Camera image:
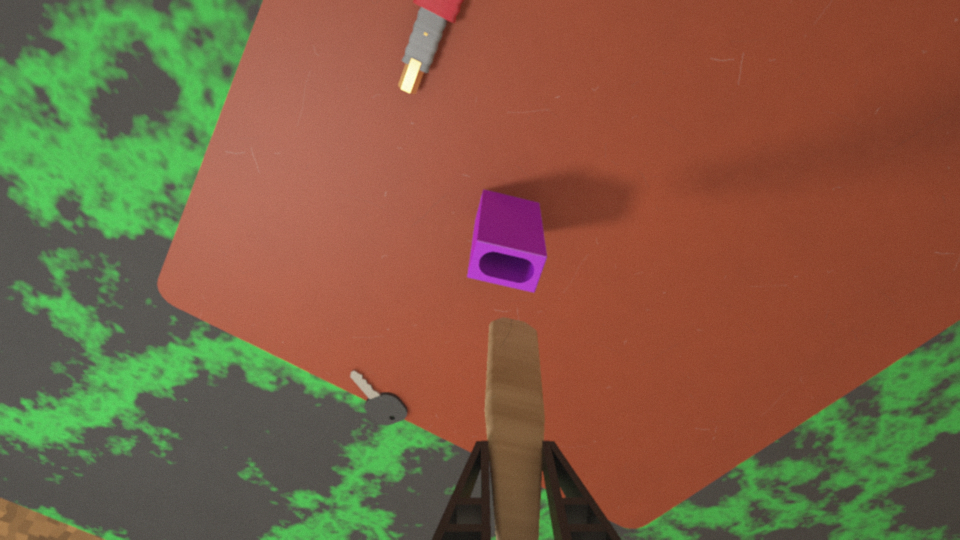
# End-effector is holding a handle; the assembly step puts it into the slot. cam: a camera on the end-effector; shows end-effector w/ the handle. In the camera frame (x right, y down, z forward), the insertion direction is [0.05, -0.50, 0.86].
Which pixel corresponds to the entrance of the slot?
(506, 267)
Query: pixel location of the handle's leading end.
(513, 323)
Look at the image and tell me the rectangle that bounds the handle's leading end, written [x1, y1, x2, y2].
[499, 317, 527, 329]
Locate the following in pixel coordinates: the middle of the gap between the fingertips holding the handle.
(514, 451)
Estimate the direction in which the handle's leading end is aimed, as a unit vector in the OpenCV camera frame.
[0.05, -0.50, 0.86]
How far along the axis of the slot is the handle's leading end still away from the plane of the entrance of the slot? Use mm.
36.5 mm
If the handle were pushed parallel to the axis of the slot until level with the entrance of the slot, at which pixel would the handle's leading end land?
(512, 270)
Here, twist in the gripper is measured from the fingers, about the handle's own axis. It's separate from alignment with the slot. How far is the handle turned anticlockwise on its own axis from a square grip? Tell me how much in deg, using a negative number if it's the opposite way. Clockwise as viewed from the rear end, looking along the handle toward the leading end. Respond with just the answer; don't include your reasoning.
-13
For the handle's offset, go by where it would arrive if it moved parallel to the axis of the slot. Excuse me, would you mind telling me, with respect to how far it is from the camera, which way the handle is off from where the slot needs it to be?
Too far from the camera
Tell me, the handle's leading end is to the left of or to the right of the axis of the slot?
right
